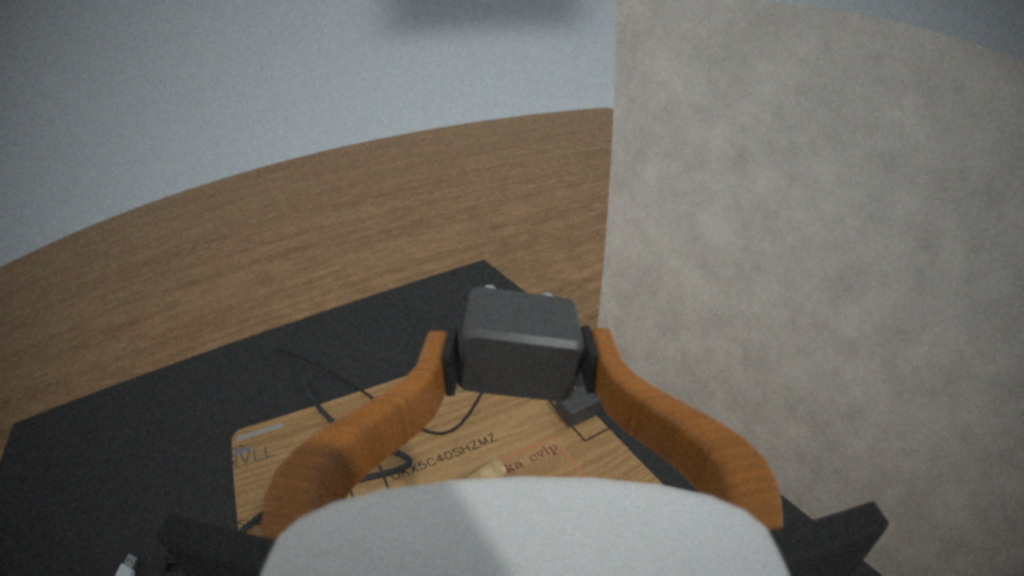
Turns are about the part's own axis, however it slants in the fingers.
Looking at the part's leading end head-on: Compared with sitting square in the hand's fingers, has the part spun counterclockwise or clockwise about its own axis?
Counterclockwise
